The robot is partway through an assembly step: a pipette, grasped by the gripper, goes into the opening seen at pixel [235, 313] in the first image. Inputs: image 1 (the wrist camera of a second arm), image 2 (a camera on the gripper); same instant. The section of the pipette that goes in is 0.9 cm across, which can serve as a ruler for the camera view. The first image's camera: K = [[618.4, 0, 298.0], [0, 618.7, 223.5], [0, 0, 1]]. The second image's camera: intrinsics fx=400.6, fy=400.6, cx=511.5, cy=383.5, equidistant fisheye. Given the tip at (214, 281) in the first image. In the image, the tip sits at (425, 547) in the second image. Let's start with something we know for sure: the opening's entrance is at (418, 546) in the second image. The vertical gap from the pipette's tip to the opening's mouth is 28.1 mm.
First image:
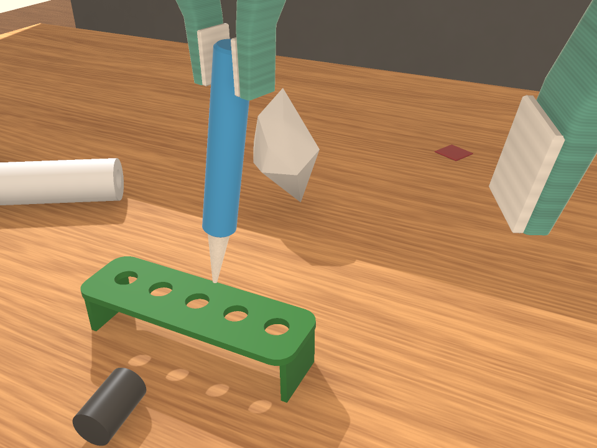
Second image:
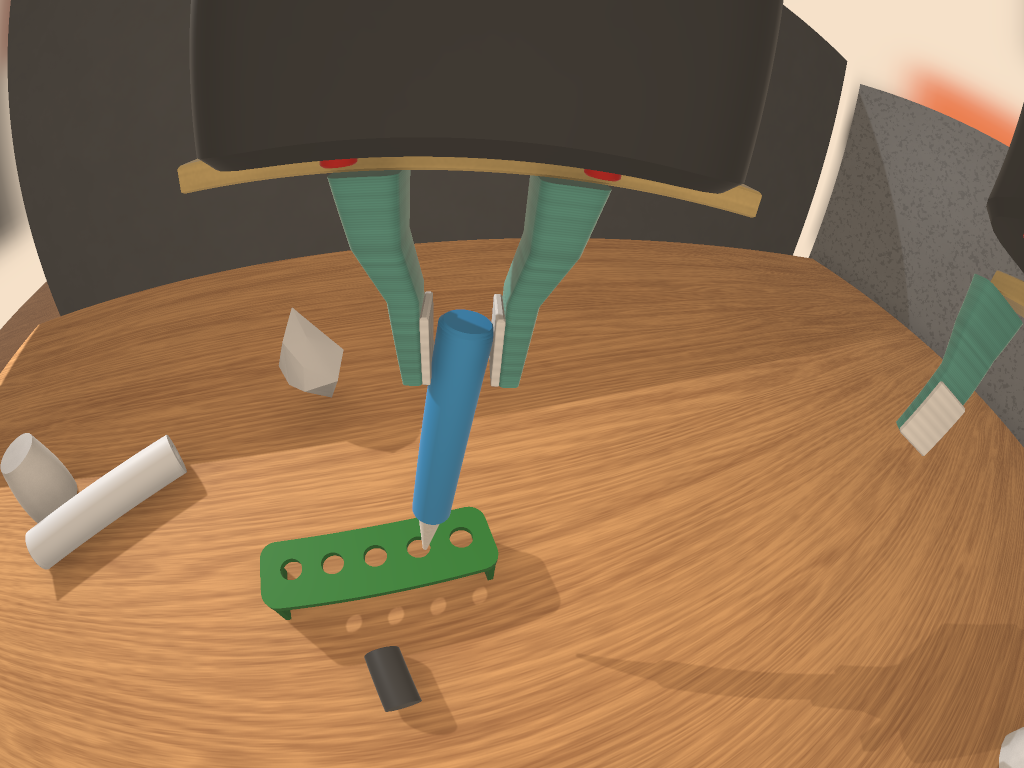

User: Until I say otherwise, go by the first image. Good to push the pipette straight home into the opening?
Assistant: No. Tilt the pipette's top 8° to the left and 5° away from the viewer, pivoting on its tip. Move the pipette 7.5 mm to the right and 13.3 mm away from the viewer. Then guide it straight in.
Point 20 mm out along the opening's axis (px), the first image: (232, 276)
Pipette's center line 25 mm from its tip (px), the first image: (219, 231)
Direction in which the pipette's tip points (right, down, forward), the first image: [-0.14, 0.81, 0.56]
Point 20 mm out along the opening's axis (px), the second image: (414, 526)
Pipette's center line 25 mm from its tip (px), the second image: (430, 512)
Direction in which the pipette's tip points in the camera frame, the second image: [-0.24, 0.79, 0.57]
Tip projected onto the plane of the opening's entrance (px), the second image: (430, 575)
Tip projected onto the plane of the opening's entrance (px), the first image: (220, 335)

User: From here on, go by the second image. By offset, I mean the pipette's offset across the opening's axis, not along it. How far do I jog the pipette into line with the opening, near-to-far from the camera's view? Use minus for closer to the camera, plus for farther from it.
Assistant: +15.1 mm

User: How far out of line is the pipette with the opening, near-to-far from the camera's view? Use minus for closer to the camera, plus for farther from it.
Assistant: -15.1 mm

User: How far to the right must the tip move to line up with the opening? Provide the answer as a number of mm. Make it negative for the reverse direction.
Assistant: -2.7

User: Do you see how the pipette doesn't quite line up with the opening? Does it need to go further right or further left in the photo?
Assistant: It needs to go further left.
